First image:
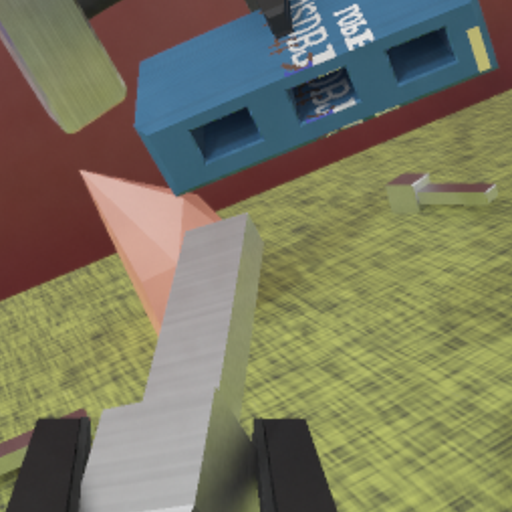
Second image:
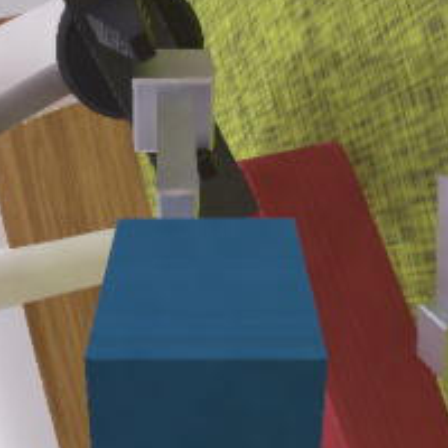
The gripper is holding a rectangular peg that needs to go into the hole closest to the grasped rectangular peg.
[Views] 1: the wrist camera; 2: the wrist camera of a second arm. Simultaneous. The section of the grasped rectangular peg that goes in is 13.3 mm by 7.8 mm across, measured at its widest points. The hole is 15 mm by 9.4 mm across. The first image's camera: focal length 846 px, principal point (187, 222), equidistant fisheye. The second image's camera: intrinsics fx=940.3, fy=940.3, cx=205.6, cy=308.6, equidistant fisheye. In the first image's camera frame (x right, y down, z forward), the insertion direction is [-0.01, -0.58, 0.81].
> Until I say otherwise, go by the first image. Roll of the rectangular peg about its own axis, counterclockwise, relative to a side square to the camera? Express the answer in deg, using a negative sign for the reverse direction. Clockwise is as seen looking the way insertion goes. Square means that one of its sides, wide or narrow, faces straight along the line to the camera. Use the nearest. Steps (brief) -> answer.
Across its leading end, its midline runs from (198, 242) to (252, 226)
Square to the camera, that would run from (195, 229) to (254, 240)
So it's rolled about 33° counterclockwise
Answer: +33

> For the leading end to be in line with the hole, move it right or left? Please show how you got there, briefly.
Leading end at (225, 234), hole at (226, 135)
Gap along the axis ≈ 45.0 mm
Pushed straight in, it lands at (215, 122)
Its miss has a component of 9.2 px left
Scale that way ≈ 4.17 px/mm
Offset = 9.2 / 4.17 = 2.2 mm
Answer: Right

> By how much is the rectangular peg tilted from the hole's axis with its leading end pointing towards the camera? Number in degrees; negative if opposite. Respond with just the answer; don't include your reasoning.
+1

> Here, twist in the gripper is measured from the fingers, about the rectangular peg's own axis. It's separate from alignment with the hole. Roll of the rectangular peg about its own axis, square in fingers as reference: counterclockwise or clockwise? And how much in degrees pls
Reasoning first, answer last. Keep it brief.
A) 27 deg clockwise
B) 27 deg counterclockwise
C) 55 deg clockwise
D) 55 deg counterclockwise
Across its leading end, its midline runs from (198, 242) to (252, 226)
Square in the fingers, that would run from (195, 231) to (255, 237)
So it's rolled about 27° counterclockwise
Answer: B

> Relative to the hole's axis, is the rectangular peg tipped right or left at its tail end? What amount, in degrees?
9 deg left

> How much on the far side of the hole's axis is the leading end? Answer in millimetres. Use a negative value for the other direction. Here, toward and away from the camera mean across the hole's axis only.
-4.0

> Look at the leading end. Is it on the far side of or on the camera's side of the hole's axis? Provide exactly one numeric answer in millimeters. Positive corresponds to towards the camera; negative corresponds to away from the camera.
+4.0
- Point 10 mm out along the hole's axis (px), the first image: (228, 157)
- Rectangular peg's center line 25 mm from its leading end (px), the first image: (207, 323)
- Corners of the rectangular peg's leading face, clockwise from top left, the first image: (191, 230), (246, 214), (258, 238), (204, 254)
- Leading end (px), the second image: (177, 223)
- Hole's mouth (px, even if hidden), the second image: (200, 342)
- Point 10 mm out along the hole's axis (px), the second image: (201, 310)
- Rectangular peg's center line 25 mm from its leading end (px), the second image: (175, 163)
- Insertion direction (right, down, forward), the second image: [0.00, 0.44, -0.90]
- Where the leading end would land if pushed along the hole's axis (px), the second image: (168, 337)

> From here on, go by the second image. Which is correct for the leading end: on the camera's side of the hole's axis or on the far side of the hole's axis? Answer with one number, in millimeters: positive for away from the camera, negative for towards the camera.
-0.5
